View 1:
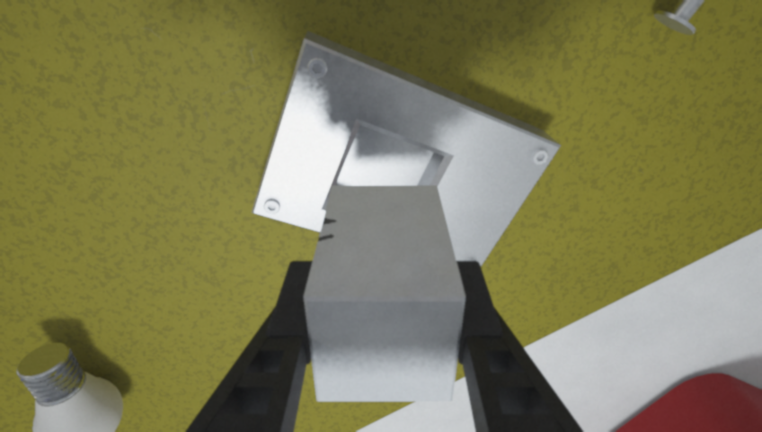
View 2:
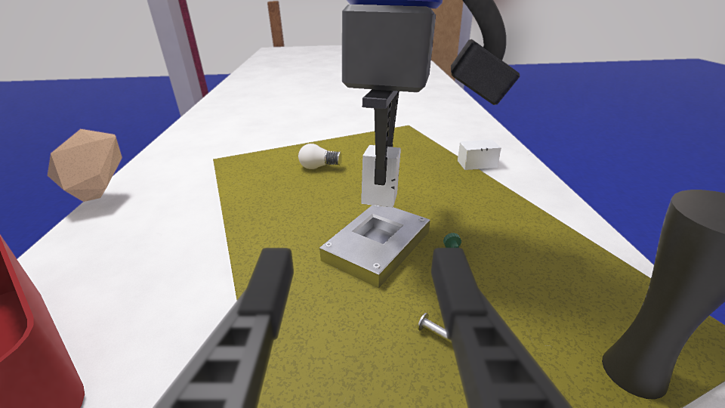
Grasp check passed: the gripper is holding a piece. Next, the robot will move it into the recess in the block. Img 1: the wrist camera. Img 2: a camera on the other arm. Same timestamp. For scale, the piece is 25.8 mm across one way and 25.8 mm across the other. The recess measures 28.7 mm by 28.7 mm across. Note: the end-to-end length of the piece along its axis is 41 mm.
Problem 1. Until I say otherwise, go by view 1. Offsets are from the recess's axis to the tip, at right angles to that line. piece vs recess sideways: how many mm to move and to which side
2.8 mm, right

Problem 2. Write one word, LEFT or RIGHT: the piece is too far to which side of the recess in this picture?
LEFT

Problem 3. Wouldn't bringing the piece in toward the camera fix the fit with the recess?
No

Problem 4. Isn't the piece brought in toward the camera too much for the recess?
Yes

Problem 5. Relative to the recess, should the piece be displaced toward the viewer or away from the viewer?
Away from the viewer

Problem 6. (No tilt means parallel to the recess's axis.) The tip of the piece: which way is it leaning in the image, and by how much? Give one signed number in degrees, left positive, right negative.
-5°

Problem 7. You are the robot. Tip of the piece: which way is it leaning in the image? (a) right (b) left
a

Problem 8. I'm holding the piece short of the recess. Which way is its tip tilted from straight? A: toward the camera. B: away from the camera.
B

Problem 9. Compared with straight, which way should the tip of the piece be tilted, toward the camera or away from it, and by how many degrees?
Toward the camera, 3°

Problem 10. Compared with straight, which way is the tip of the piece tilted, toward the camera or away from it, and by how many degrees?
Away from the camera, 3°

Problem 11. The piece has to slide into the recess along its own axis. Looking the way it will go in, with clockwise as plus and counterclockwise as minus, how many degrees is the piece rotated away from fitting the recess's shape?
-23°

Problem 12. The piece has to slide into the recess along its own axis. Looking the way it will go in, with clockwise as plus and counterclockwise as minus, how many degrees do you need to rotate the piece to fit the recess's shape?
+23°

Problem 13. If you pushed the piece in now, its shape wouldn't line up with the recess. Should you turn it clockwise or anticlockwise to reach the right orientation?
Turn it clockwise.
